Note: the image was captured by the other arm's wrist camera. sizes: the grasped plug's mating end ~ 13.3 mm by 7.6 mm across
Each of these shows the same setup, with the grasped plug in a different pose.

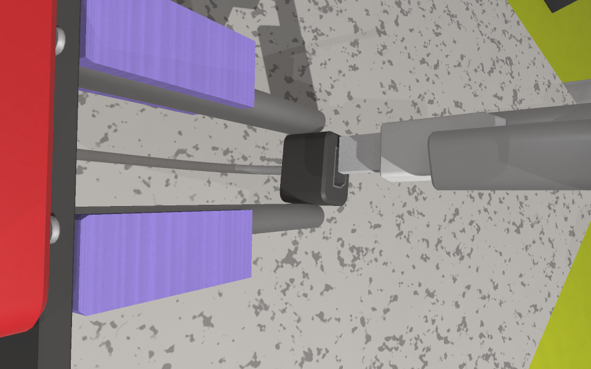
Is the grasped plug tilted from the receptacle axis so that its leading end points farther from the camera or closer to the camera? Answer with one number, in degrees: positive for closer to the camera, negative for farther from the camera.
4.9

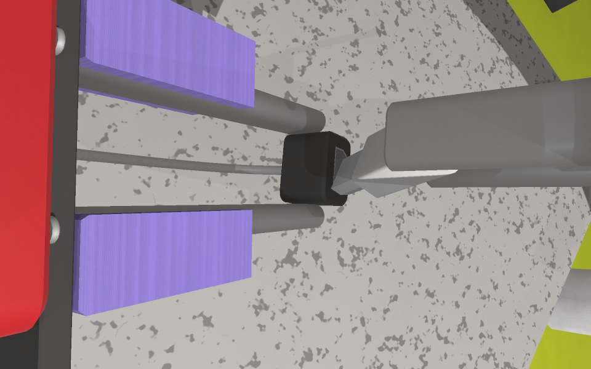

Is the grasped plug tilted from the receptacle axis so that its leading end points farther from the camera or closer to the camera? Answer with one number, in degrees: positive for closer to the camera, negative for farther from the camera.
-24.5

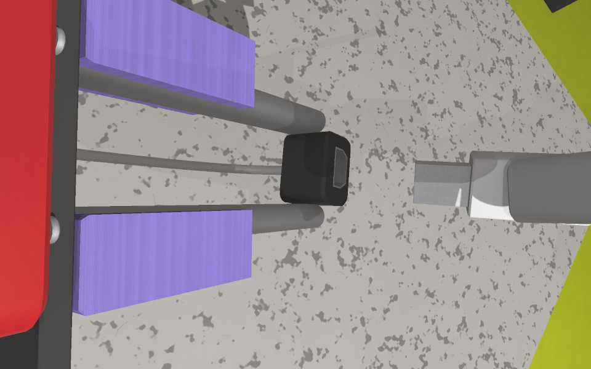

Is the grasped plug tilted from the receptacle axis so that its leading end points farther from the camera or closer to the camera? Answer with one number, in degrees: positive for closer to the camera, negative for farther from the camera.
20.4

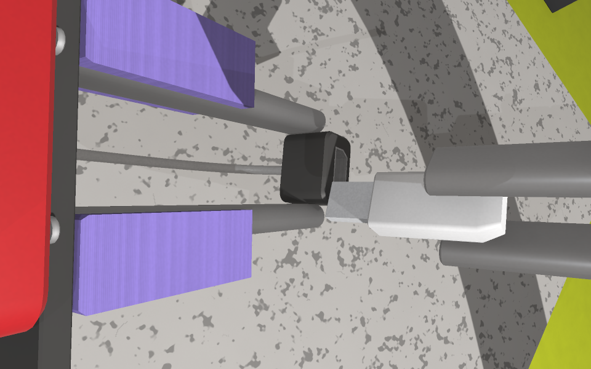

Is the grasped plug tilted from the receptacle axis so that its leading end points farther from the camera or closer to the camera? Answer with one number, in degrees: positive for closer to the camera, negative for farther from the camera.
3.3

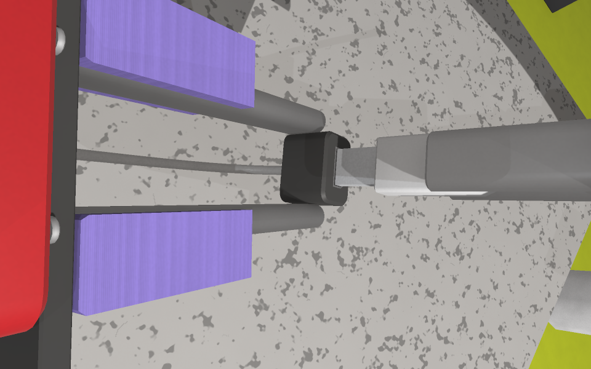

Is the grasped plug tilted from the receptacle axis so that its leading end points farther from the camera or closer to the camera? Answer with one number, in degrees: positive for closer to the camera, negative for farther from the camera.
0.0

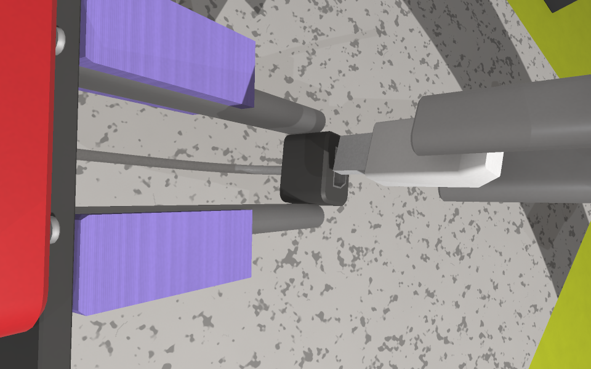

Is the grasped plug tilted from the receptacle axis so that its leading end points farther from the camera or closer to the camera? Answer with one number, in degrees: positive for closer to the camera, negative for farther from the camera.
-13.2

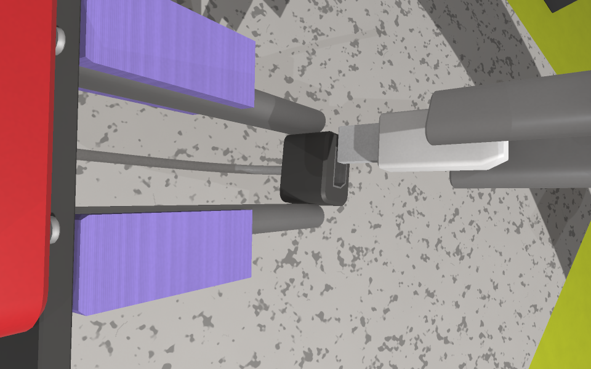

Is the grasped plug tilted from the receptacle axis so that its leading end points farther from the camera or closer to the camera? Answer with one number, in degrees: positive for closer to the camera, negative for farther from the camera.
2.3

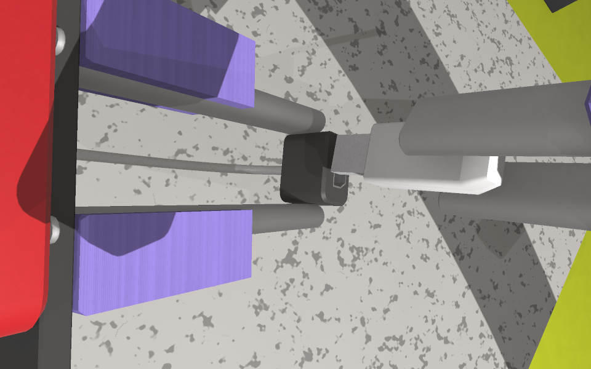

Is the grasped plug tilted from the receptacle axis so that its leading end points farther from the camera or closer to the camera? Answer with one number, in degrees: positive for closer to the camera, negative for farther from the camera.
-12.8
